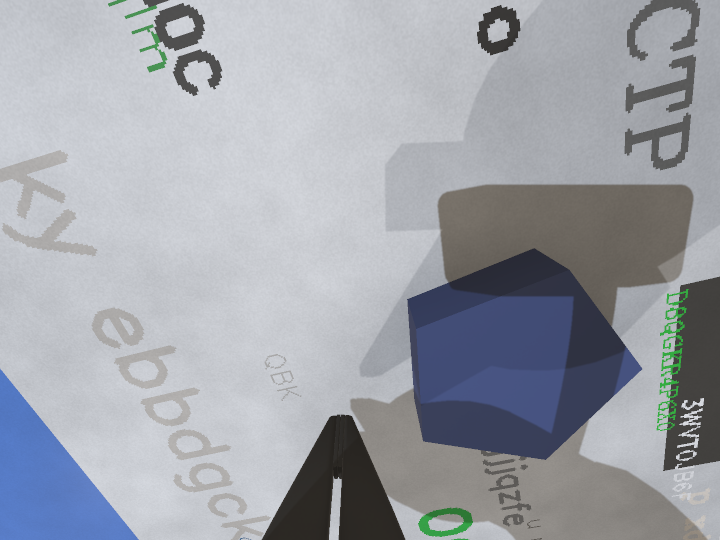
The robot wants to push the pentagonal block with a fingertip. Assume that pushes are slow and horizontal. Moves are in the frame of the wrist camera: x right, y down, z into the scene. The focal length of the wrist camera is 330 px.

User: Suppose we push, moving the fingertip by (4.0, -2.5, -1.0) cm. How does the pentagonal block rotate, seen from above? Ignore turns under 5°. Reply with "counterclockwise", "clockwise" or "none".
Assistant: clockwise
